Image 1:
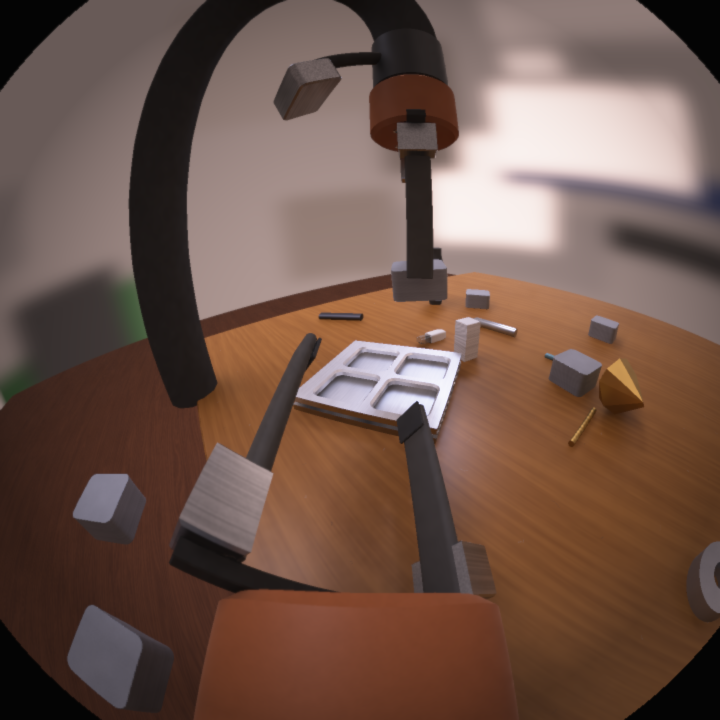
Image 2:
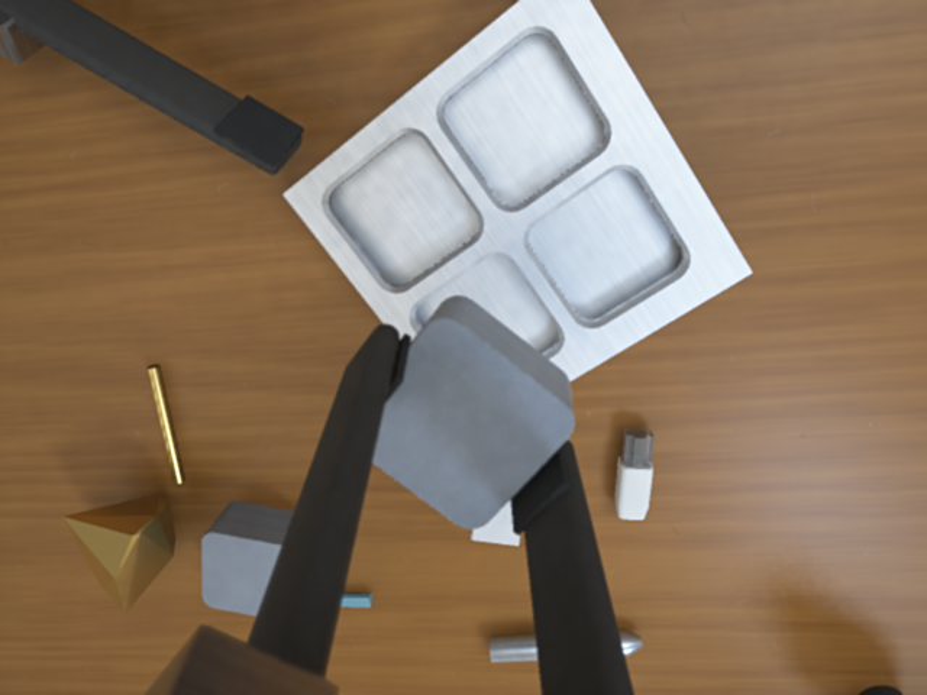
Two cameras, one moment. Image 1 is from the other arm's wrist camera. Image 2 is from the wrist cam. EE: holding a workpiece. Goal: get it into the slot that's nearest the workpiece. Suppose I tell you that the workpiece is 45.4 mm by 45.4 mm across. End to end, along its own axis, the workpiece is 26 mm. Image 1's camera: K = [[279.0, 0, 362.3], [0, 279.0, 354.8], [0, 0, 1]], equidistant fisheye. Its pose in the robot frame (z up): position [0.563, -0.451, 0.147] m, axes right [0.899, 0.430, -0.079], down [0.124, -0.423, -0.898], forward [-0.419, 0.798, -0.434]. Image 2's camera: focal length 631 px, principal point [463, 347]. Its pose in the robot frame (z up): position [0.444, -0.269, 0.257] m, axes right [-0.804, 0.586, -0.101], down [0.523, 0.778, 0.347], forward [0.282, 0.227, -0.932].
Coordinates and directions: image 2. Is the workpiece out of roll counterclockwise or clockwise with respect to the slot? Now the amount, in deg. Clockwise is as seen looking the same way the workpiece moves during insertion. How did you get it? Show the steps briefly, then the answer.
Across its leading end, its midline runs from [407, 345] to [529, 438]
Matched to the slot, that would run from [423, 330] to [513, 452]
So it's rolled about 17° counterclockwise
Answer: 17° counterclockwise
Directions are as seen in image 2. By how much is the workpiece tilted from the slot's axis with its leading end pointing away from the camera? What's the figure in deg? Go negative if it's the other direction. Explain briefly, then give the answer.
Leading end at [469, 392]
20 mm back along its center line: [460, 420]
If it were straight, that would be at [462, 424]
The difference has a component of 3.5 px closer to the camera
At about 3.38 px/mm, that's 3.5 / 3.38 = 1.0 mm
Its rear end leans asin(1.0 / 20) = 3° that way, so its leading end points farther from the camera
Answer: 3
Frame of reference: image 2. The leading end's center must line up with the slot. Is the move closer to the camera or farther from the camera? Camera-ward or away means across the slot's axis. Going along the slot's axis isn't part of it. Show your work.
Image 2: leading end at [469, 392], slot at [486, 328]
Image 1: leading end at [419, 293], slot at [423, 365]
Let g be the gap along the axis, d the offset away from image 2's camera, and s the offset to the right in image 2
s ≈ -1.0 mm
In image 2 it looks 19.4 mm out along the axis: 0.33 g + 0.95 d + 0.01 s = 19.4
In image 1 it looks 63.1 mm out along the axis: 0.88 g + 0.23 d + 0.41 s = 63.1
Solving: g = 73.5 mm, d = -5.1 mm
Answer: Farther
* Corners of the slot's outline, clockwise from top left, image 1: [408, 352], [450, 358], [441, 380], [393, 372]
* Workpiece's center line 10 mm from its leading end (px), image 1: [419, 282]
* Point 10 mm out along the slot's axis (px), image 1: [423, 356]
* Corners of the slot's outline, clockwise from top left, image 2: [407, 314], [500, 249], [566, 343], [473, 400]
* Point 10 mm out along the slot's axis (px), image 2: [484, 336]
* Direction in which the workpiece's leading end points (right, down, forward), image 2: [0.12, -0.29, 0.95]
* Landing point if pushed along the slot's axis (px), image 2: [486, 317]
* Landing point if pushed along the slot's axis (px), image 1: [419, 366]
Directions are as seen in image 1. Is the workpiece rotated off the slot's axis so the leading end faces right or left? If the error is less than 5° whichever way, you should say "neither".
neither
